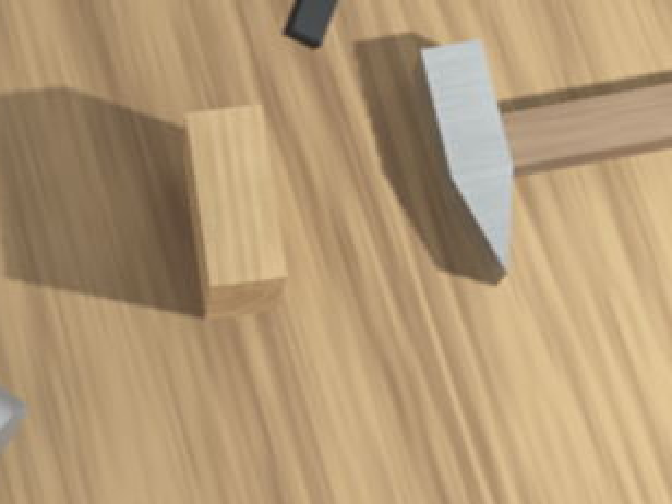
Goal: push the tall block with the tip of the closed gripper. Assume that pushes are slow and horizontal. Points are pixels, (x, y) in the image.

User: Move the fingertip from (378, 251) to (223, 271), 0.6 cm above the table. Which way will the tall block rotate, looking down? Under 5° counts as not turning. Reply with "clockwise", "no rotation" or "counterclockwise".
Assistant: clockwise
